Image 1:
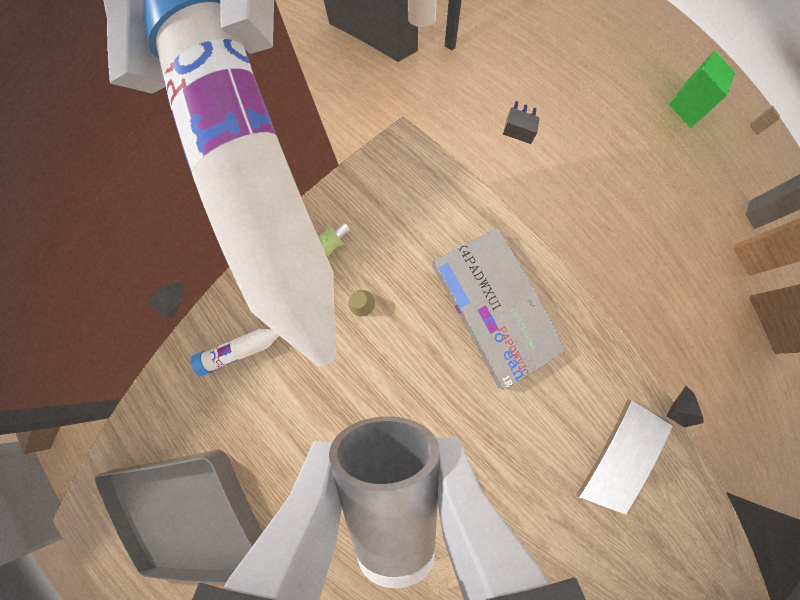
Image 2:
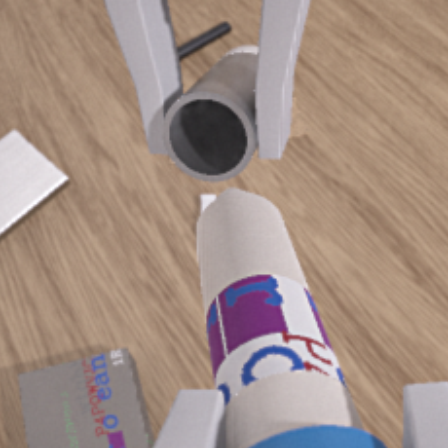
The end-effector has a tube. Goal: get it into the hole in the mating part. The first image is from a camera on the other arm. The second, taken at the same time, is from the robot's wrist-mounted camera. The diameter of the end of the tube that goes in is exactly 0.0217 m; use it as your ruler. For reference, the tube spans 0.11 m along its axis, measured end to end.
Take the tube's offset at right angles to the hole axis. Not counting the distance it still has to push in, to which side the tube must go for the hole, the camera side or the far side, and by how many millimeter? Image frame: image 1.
To the camera side, 9.5 mm.
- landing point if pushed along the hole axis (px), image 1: [339, 432]
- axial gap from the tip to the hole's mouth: 23.5 mm
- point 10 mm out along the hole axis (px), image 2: [198, 150]
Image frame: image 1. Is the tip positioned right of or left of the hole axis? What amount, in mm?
left, 11.3 mm
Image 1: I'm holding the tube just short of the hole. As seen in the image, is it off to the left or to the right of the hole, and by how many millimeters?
To the left, 11.3 mm
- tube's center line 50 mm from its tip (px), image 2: [258, 306]
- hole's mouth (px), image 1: [383, 449]
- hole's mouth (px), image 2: [207, 138]
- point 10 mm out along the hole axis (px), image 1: [380, 420]
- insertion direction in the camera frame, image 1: [0.04, 0.95, 0.31]
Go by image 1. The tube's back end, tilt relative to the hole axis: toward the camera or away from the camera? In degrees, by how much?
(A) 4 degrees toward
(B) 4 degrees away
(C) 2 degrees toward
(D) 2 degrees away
B
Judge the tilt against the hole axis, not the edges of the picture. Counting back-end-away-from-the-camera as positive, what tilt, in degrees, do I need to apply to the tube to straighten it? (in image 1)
-4 degrees
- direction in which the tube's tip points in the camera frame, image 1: [0.37, 0.89, 0.28]
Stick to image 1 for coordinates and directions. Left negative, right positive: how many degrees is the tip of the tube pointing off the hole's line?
19°
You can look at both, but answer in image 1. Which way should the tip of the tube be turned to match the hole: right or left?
Left
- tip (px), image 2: [231, 196]
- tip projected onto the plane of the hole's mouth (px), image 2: [249, 162]
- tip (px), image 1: [327, 360]
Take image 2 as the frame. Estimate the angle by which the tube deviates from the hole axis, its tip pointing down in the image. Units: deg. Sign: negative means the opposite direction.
-1
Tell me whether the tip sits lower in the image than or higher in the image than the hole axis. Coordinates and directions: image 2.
lower
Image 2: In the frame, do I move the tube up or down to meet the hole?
up
